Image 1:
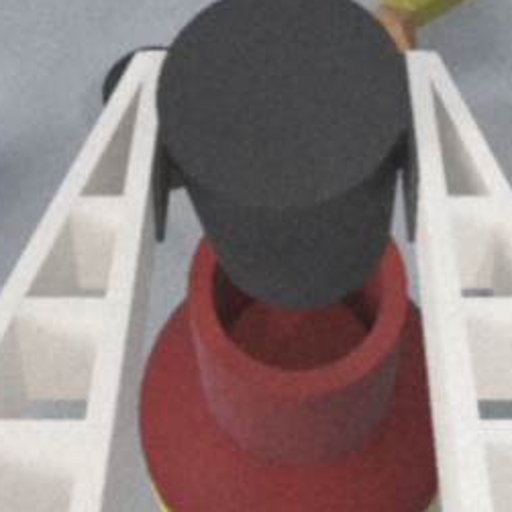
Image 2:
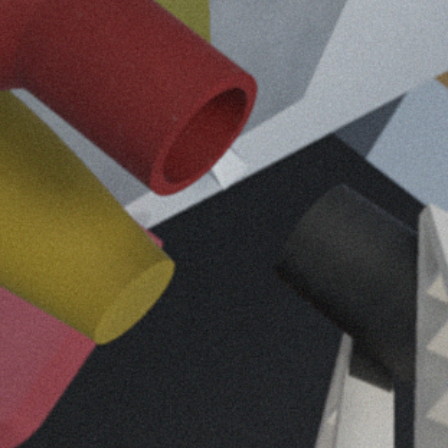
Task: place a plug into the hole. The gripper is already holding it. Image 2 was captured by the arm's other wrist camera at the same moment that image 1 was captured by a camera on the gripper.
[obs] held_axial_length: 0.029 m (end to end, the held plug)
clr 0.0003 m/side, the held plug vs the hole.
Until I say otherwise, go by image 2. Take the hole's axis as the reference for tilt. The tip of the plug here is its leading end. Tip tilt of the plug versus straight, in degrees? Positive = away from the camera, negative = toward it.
+3°
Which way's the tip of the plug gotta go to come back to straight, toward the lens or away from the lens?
Toward
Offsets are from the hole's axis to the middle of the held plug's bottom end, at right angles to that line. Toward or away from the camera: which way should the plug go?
Away from the camera
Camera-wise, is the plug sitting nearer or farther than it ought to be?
nearer
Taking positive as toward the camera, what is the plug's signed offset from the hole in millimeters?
+2 mm
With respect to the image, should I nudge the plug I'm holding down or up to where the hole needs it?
up
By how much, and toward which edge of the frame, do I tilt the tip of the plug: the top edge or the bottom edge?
2° toward the top edge
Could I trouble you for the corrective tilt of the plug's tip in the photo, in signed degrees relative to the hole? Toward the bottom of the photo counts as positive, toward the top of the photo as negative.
-2°
